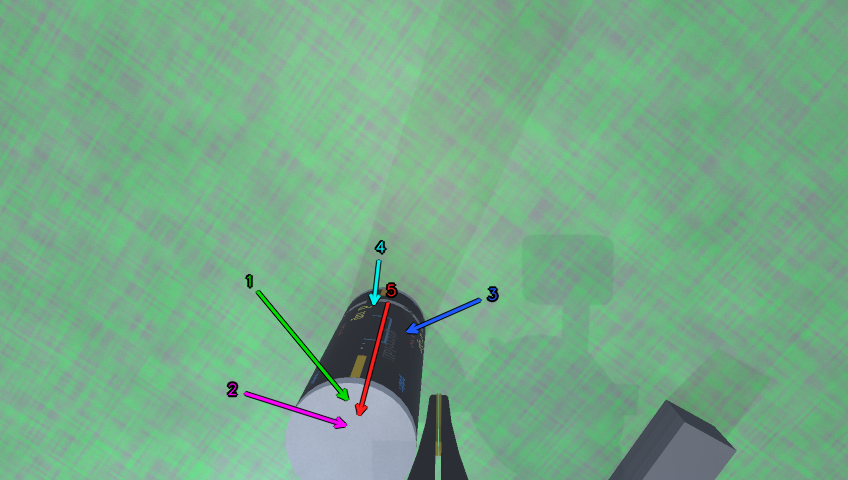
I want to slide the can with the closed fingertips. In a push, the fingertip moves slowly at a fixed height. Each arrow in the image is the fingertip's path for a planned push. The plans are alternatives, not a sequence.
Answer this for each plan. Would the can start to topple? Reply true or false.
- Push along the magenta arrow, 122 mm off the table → true
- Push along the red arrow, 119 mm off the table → true
